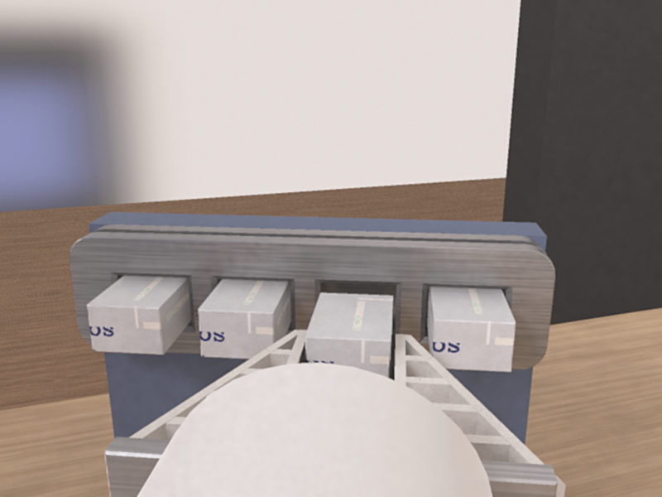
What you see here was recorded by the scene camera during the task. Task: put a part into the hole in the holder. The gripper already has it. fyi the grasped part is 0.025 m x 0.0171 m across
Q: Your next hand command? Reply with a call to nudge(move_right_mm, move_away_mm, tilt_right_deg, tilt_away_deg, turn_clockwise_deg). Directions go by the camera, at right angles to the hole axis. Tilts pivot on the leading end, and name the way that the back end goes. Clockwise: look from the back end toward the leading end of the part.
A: nudge(0.1, 0.6, 0, 0, 0)

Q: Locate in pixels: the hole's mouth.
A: (357,311)

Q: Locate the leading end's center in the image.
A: (356,316)

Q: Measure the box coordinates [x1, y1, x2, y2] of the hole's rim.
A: [319, 284, 396, 337]

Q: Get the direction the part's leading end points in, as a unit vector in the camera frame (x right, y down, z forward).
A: [0.11, -0.30, 0.95]

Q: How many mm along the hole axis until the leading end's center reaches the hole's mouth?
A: 6.5 mm

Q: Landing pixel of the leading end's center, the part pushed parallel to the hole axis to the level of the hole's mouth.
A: (357,309)

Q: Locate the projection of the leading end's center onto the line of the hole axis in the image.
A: (356,318)
